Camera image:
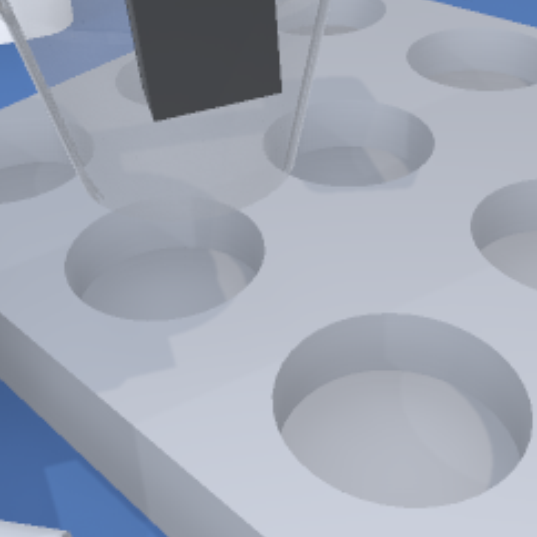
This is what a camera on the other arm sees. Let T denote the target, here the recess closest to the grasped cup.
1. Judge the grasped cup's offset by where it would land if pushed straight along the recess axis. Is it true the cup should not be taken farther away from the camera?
No
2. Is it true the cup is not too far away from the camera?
Yes
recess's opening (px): x=164, y=252
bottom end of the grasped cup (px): x=187, y=158
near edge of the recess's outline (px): x=171, y=319
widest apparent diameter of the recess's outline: 201 px
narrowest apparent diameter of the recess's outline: 122 px
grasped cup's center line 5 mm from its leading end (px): x=184, y=137
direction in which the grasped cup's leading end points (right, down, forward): [0.08, 0.86, 0.50]
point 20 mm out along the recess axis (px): x=156, y=186
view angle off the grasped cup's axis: 59 degrees
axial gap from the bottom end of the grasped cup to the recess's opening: 39.4 mm
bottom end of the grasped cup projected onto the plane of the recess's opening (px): x=202, y=301
